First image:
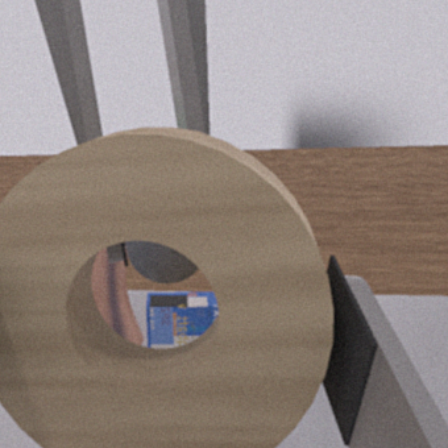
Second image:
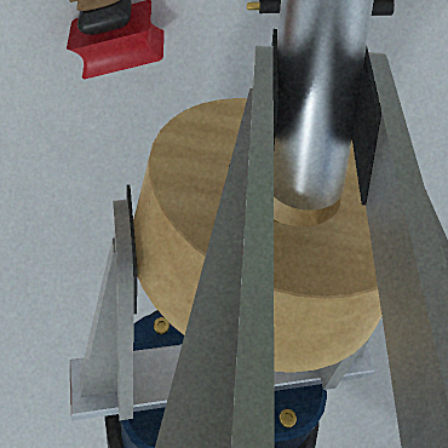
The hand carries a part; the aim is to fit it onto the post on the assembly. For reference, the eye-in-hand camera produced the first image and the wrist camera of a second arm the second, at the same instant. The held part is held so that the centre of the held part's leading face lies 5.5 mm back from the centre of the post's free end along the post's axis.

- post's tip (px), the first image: (167, 243)
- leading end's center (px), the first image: (156, 284)
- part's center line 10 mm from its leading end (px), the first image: (149, 299)
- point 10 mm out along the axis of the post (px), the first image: (173, 255)
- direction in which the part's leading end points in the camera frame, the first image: [0.26, -0.14, 0.96]
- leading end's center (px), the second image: (284, 182)
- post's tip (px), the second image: (304, 181)
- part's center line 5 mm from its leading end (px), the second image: (277, 201)
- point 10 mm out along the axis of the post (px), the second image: (299, 221)
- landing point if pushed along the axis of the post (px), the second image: (287, 160)
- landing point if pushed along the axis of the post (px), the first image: (154, 276)

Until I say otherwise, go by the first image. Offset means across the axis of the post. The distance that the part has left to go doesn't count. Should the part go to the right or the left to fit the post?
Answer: It should go to the right.

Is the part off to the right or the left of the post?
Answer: It's off to the left.

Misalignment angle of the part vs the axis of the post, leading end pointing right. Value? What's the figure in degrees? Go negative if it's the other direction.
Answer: 12

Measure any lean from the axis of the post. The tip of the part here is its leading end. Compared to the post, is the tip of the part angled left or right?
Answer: Right.

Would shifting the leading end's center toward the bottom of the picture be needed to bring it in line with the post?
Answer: no

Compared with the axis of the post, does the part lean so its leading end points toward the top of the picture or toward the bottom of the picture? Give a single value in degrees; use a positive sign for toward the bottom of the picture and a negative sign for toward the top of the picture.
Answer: 0

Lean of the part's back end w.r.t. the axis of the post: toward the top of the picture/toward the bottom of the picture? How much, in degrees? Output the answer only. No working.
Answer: 0 degrees

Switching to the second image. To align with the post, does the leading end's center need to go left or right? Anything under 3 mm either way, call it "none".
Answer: right

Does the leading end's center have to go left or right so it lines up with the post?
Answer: right
